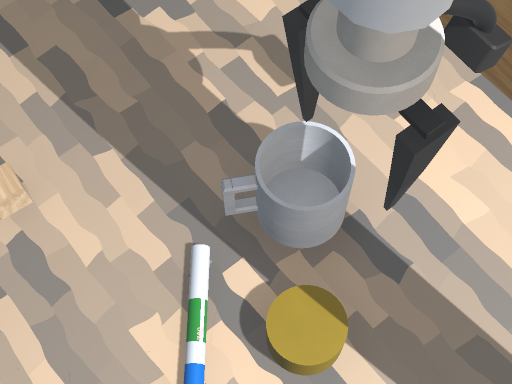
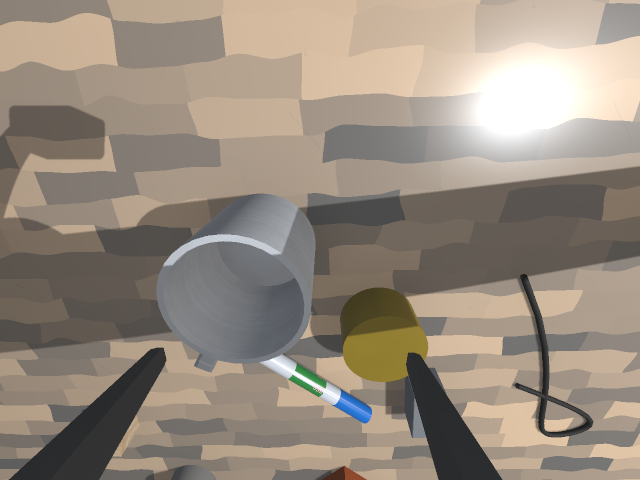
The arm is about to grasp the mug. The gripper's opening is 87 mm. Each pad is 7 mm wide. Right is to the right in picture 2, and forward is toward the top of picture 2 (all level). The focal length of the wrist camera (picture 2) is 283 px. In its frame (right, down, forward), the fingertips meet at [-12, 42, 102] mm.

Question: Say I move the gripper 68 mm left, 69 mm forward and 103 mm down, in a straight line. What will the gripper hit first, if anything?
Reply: Nothing

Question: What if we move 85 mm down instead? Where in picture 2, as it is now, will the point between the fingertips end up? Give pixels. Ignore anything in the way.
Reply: [302, 254]

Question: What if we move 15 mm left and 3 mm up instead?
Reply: [242, 362]
